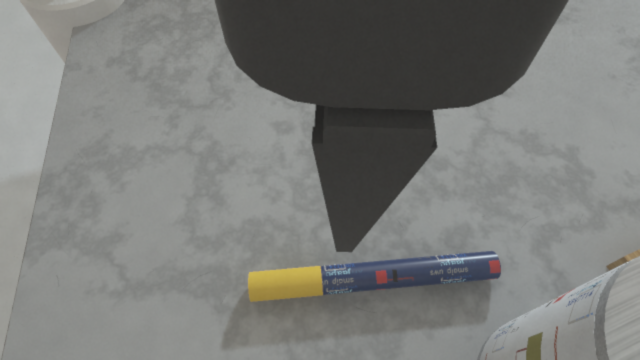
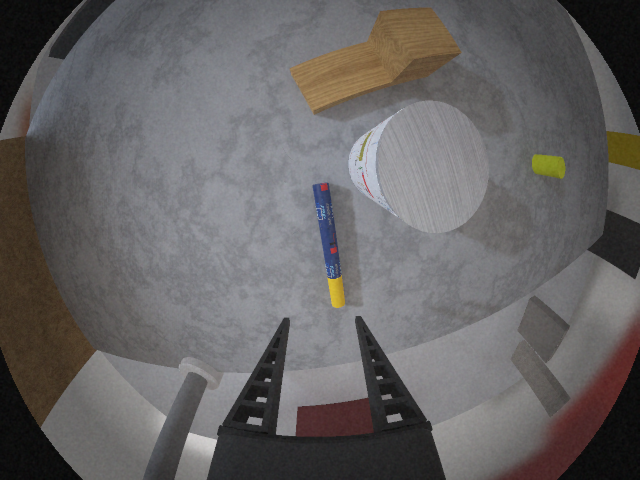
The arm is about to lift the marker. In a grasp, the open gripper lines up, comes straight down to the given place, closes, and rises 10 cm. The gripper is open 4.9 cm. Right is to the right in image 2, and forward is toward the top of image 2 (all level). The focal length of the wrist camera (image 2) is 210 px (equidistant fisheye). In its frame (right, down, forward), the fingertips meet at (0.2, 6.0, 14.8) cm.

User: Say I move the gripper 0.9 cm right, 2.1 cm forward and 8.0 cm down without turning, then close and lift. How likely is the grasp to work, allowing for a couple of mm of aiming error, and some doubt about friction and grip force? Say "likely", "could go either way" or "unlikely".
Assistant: could go either way
